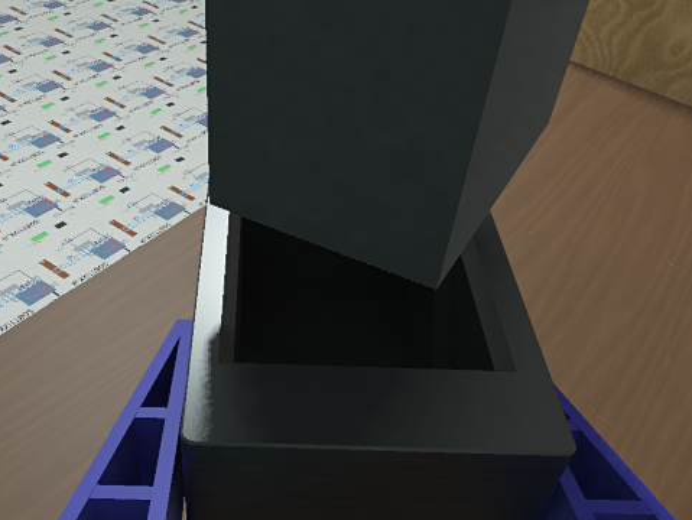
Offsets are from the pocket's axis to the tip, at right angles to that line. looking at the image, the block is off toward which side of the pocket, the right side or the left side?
the right side
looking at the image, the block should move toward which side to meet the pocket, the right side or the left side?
the left side
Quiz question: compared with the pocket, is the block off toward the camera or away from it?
Away from it
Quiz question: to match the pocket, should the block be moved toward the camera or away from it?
Toward it
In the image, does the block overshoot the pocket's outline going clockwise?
Yes.
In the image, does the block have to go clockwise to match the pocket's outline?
No.
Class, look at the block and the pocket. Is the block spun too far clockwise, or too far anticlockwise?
clockwise
